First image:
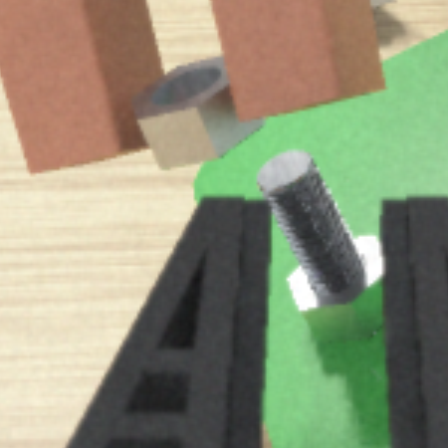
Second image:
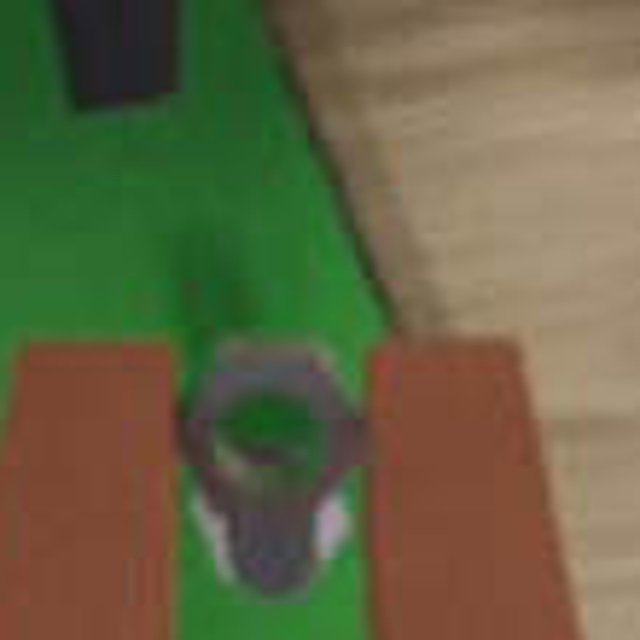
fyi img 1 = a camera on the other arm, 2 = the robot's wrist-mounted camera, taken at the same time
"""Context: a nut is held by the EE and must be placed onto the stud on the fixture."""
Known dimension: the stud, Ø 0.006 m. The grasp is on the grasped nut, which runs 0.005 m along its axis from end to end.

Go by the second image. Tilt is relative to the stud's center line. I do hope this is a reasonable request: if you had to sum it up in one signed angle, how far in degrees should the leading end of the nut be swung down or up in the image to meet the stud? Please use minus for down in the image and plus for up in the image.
-8.9°
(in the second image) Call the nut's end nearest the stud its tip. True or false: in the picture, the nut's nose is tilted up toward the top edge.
True
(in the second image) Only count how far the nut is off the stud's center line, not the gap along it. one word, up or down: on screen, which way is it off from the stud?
up
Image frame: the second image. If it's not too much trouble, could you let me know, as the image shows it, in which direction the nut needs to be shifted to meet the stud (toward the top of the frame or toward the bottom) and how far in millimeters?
Toward the bottom of the frame, 11 mm
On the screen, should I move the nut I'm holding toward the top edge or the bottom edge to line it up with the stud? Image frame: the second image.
bottom
